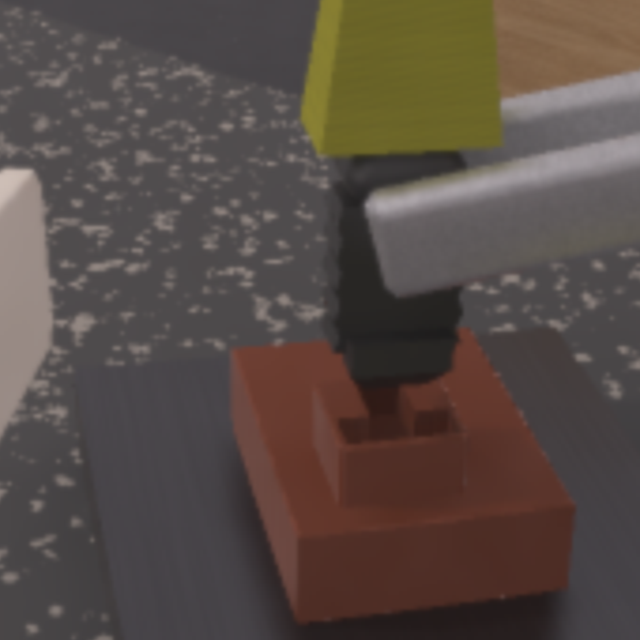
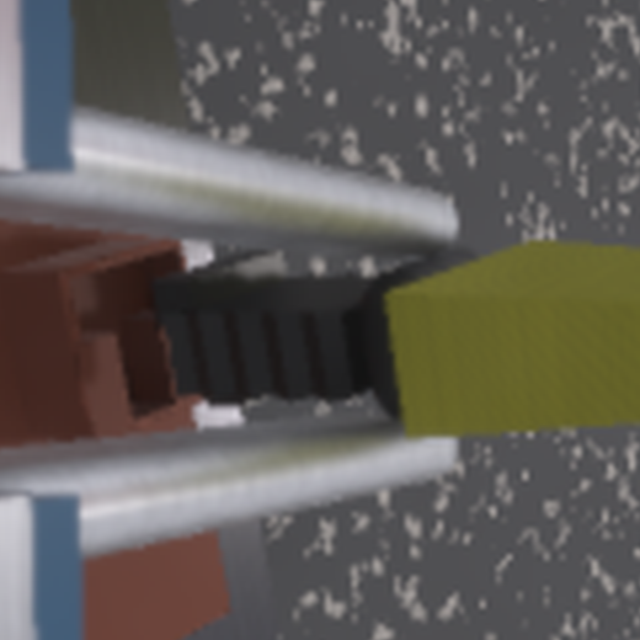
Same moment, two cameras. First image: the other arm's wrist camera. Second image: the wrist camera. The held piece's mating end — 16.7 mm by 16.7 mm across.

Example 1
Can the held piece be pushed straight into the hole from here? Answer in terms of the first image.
Yes. It's lined up and straight, so push it straight in.
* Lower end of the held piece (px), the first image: [388, 371]
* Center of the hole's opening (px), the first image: [390, 408]
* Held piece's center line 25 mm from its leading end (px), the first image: [395, 233]
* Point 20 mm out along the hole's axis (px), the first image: [394, 301]
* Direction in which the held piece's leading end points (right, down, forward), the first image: [-0.07, 0.93, 0.37]
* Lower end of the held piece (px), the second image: [187, 333]
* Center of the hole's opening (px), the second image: [140, 338]
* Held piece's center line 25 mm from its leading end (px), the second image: [348, 334]
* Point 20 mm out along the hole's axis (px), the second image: [263, 338]
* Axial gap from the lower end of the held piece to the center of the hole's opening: 7.4 mm
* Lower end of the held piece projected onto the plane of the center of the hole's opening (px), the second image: [143, 333]
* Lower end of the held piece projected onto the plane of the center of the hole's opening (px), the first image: [387, 410]
